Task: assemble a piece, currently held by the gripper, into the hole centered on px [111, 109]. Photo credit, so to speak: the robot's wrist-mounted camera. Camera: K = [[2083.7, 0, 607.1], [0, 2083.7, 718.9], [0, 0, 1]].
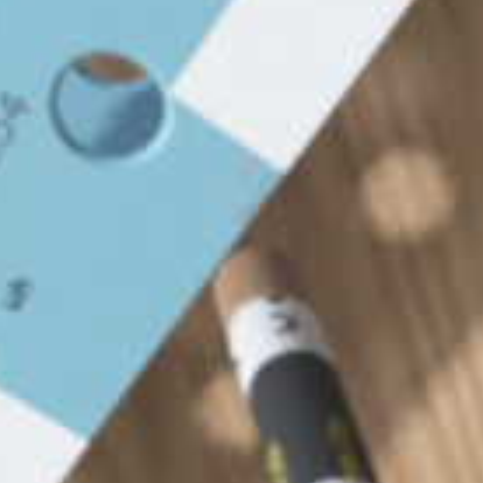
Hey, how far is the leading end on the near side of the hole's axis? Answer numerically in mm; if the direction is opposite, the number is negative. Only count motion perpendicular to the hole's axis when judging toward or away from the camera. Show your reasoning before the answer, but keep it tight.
Leading end at (256, 281), hole at (111, 109)
Gap along the axis ≈ 23.0 mm
Pushed straight in, it lands at (250, 190)
Its miss has a component of 72.6 px to the far side
Scale that way ≈ 10.4 px/mm
Offset = 72.6 / 10.4 = 7.0 mm
Answer: -7.0
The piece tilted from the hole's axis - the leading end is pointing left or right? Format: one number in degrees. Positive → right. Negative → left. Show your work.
Leading end at (256, 281)
20 mm back along its center line: (296, 396)
If it were straight, that would be at (263, 378)
The difference has a component of 33.5 px right
At about 12.76 px/mm, that's 33.5 / 12.76 = 2.6 mm
Its rear end leans asin(2.6 / 20) = 7° that way, so its leading end points left
Answer: -7
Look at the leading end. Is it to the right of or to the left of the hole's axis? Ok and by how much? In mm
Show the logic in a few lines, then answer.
Leading end at (256, 281), hole at (111, 109)
Gap along the axis ≈ 23.0 mm
Pushed straight in, it lands at (250, 190)
Its miss has a component of 139.4 px right
Scale that way ≈ 10.85 px/mm
Offset = 139.4 / 10.85 = 12.8 mm
Answer: Right, 12.8 mm
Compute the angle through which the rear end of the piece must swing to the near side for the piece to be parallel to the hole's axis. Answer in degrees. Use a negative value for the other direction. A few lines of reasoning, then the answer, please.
Leading end at (256, 281)
20 mm back along its center line: (296, 396)
If it were straight, that would be at (263, 378)
The difference has a component of 18.5 px to the far side
At about 11.6 px/mm, that's 18.5 / 11.6 = 1.6 mm
Its rear end leans asin(1.6 / 20) = 5° that way, so its leading end points to the near side
Answer: 5
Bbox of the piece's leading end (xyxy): [224, 252, 288, 310]
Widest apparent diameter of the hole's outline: 113 px
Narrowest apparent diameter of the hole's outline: 103 px
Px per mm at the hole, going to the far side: 10.7
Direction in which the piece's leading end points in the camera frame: [-0.28, -0.61, 0.74]
